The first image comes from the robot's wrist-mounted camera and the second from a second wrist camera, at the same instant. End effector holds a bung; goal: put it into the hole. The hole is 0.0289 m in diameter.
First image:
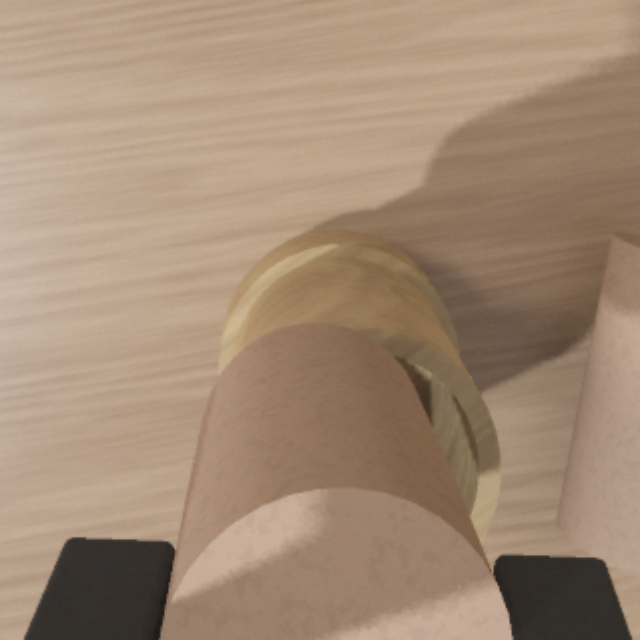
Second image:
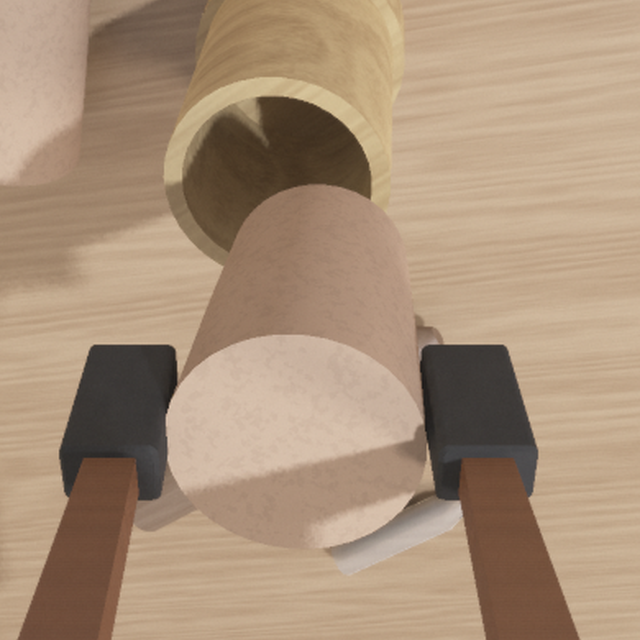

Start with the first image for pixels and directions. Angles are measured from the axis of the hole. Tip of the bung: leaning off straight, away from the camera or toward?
Toward

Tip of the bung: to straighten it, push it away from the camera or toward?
Away

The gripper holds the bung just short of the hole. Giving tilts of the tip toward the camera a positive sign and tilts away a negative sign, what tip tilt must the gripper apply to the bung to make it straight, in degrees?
-6°

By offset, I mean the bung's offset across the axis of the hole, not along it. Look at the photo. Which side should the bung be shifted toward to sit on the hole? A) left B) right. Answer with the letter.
B

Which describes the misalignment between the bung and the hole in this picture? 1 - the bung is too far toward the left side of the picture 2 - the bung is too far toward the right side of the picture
1

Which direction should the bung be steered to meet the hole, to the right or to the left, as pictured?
It should be steered to the right.

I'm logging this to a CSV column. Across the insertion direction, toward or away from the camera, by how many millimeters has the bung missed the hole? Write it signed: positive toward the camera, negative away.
9.0
